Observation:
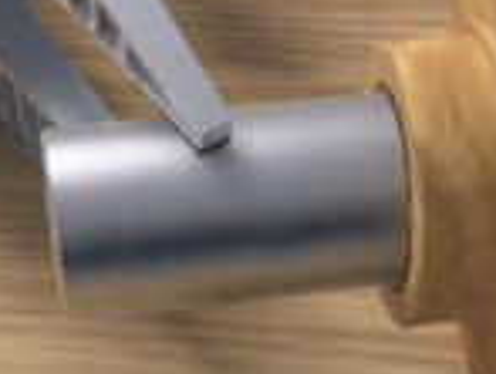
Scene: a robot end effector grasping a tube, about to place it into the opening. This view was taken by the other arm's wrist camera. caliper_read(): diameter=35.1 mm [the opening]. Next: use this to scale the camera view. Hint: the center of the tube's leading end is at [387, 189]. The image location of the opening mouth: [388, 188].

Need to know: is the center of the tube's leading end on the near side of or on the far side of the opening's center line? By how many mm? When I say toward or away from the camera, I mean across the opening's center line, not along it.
Hard to tell from this view: somewhere between 3.0 mm to the near side and 10.0 mm to the far side. I'd look again from closer, or from another side.
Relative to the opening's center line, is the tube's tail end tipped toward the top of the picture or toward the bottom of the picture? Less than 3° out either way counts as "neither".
neither
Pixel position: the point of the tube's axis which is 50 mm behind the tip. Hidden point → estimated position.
[117, 220]
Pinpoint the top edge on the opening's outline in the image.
[380, 91]
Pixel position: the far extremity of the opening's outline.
[370, 190]
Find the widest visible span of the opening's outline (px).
194 px
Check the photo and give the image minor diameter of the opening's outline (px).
39 px
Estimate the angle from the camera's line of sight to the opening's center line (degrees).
78°
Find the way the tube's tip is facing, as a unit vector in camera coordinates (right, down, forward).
[0.99, -0.12, 0.04]
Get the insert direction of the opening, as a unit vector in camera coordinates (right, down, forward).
[0.99, -0.12, 0.05]
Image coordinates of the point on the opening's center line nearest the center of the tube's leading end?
[387, 189]
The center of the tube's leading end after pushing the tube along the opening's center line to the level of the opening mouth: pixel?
[388, 189]
